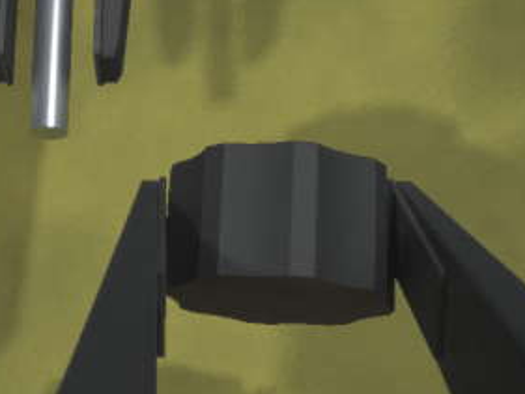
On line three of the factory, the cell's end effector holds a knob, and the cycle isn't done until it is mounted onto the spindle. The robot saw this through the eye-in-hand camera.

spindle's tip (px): (48, 133)
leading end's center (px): (282, 177)
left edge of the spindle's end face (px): (28, 133)
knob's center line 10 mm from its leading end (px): (279, 246)
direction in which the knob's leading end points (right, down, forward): [0.07, -0.92, 0.39]
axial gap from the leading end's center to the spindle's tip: 1.2 mm
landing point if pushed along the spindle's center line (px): (282, 169)
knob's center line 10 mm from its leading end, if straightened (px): (284, 246)
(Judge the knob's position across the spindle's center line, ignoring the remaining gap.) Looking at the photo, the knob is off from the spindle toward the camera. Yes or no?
No
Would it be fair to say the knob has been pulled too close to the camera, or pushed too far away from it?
pushed
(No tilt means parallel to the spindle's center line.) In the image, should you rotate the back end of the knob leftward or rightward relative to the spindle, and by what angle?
Rightward, 4°
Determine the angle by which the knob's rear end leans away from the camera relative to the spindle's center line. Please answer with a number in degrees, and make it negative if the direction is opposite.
0
